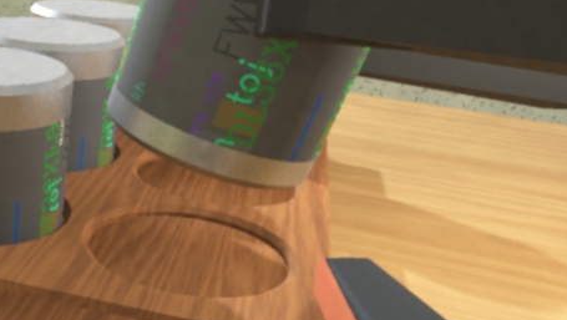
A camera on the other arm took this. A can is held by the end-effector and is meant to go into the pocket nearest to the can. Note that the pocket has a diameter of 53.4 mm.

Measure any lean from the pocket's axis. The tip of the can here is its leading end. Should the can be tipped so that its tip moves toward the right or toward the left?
Its tip should move toward the right.
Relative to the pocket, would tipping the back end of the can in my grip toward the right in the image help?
No
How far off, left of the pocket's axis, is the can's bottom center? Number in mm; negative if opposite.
0
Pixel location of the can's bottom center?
(203, 144)
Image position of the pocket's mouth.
(188, 245)
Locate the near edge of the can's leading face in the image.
(199, 173)
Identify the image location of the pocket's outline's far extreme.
(194, 209)
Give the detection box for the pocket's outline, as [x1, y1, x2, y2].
[89, 206, 290, 293]
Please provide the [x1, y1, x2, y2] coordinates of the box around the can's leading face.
[112, 106, 294, 189]
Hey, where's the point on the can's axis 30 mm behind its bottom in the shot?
(251, 26)
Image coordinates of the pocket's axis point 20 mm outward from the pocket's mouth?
(199, 174)
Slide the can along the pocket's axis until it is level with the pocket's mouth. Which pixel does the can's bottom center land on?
(187, 245)
